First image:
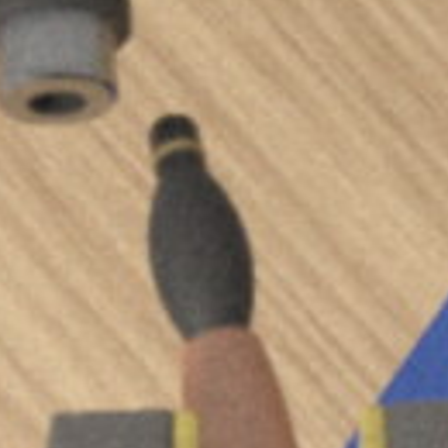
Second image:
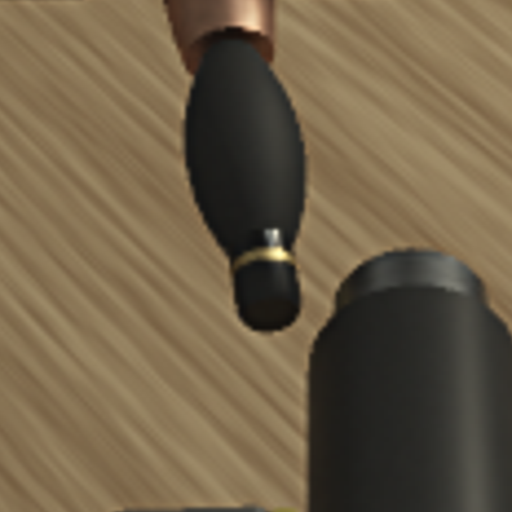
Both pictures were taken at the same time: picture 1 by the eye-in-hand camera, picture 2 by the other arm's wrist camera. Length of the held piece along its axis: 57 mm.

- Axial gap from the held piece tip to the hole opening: 2.2 mm
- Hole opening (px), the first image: [56, 103]
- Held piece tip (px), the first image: [172, 128]
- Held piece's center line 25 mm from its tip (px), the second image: [223, 22]
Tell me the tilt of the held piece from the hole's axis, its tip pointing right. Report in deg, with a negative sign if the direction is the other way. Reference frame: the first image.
-6
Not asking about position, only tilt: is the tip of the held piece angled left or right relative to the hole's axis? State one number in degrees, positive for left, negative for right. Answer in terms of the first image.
6
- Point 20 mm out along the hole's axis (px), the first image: [70, 341]
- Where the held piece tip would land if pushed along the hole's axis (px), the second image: [270, 337]
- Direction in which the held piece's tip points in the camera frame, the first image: [-0.17, -0.88, 0.43]
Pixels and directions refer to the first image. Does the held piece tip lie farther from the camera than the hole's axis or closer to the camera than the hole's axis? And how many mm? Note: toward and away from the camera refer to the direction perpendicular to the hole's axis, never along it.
Farther, 1.3 mm
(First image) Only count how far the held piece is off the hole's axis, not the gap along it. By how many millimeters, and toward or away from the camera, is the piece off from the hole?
1.3 mm away from the camera.
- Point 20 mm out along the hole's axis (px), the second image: [404, 129]
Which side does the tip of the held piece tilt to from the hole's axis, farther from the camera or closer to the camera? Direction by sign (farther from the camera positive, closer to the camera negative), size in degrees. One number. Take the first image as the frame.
17
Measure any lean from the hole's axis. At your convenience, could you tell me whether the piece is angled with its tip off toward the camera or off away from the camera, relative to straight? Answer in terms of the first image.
Away
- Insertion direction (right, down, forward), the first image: [-0.07, -0.99, 0.15]
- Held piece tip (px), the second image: [270, 315]
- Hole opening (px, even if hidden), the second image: [411, 309]
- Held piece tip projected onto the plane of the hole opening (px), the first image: [170, 102]
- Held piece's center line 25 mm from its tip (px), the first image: [228, 385]
